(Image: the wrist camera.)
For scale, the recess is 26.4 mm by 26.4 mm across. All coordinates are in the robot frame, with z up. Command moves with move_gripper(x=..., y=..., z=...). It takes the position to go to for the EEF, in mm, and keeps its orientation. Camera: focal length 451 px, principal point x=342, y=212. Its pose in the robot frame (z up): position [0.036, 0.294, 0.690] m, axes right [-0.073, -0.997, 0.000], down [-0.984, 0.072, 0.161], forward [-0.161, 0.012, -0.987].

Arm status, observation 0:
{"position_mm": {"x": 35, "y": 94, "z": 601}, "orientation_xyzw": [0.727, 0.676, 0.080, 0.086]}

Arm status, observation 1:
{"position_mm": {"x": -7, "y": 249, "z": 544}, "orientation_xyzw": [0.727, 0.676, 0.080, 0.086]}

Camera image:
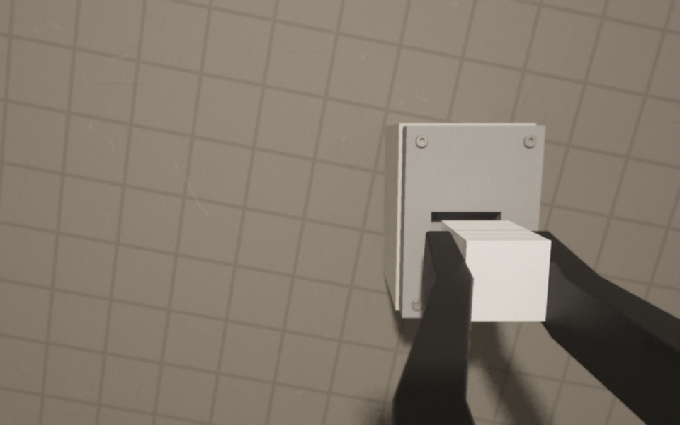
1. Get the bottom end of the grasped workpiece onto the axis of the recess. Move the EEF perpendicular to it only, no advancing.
move_gripper(x=-6, y=250, z=544)
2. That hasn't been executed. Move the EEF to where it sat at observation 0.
move_gripper(x=35, y=94, z=601)
